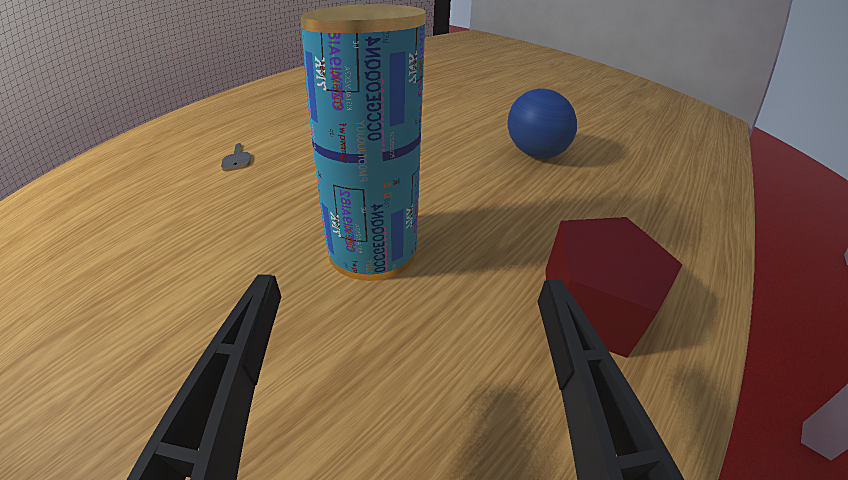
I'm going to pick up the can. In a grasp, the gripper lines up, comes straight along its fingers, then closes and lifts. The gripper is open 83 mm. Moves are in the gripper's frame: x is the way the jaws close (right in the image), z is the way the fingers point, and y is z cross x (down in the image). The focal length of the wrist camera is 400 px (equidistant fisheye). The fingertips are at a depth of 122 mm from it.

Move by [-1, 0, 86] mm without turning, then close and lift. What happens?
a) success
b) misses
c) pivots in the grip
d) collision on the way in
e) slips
d

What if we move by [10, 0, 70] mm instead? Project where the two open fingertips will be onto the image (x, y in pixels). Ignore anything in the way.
[342, 171] and [526, 176]

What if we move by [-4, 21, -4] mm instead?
[279, 334] and [517, 339]

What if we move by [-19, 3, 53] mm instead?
[270, 198] and [466, 201]

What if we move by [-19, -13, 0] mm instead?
[215, 253] and [490, 260]

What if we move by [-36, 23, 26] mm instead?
[226, 274] and [424, 281]

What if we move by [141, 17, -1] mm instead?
[665, 319] and [785, 307]

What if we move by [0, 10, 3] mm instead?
[287, 298] and [531, 303]
